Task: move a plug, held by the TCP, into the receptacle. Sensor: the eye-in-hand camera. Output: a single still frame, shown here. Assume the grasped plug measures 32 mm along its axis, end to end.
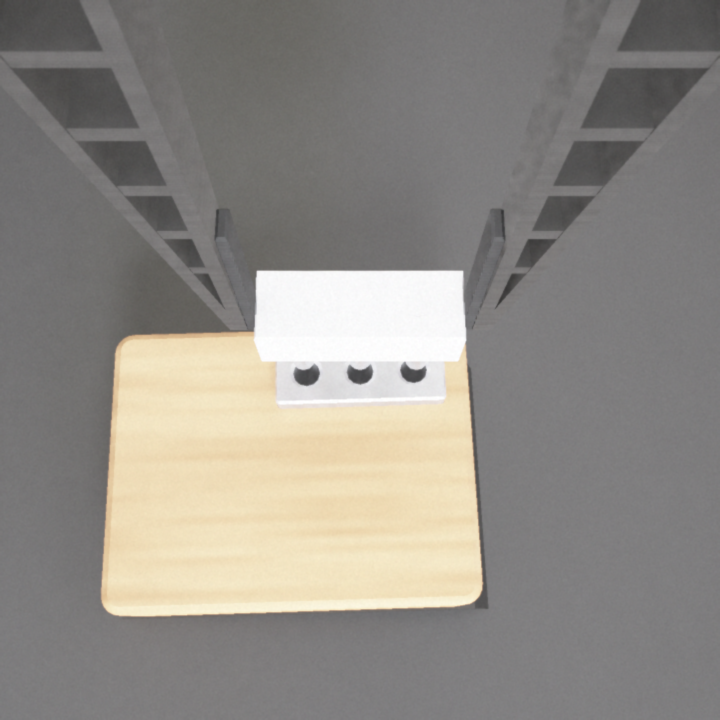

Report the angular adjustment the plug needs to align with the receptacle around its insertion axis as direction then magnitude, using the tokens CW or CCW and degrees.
CCW 2

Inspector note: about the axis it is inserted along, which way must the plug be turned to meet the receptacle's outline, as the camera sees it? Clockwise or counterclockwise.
counterclockwise
